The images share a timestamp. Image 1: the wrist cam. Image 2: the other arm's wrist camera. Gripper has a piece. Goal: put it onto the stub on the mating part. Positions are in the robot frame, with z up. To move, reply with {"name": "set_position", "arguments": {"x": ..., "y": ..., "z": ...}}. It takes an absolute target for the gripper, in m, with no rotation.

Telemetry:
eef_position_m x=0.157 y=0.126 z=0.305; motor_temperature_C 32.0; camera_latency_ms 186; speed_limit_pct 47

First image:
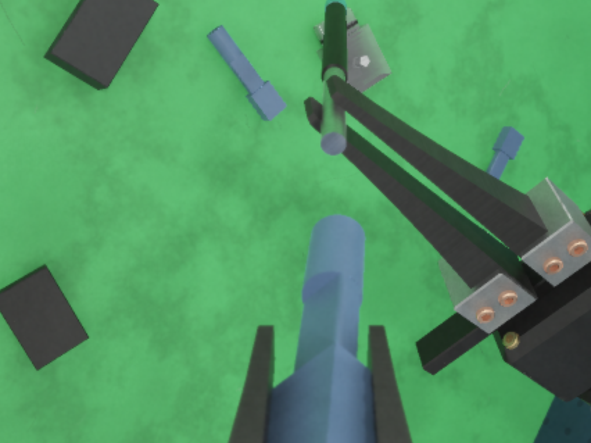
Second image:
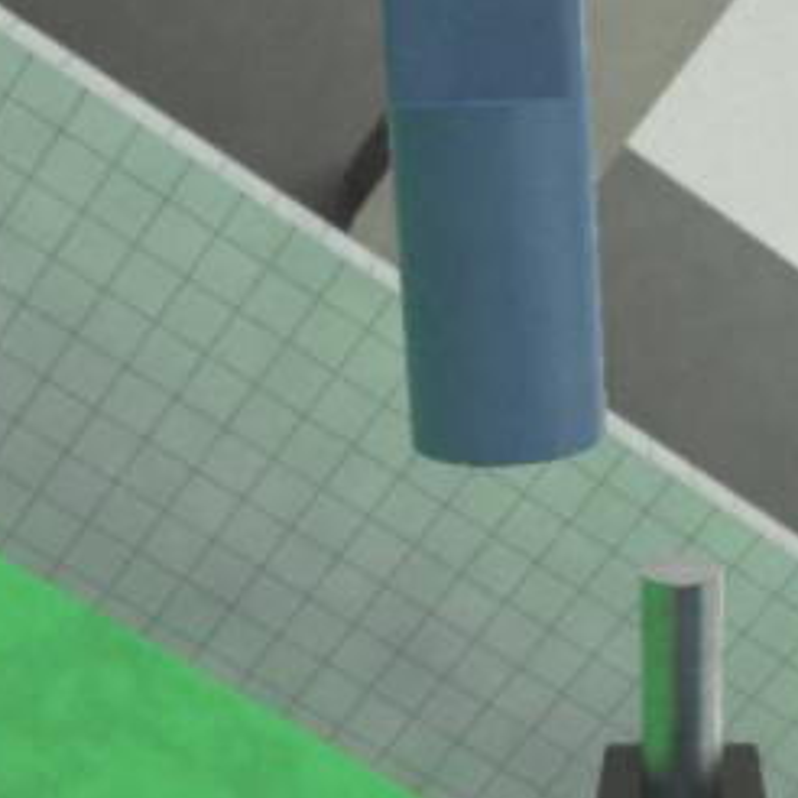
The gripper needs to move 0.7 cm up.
{"name": "set_position", "arguments": {"x": 0.157, "y": 0.126, "z": 0.312}}
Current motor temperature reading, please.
32.0 C
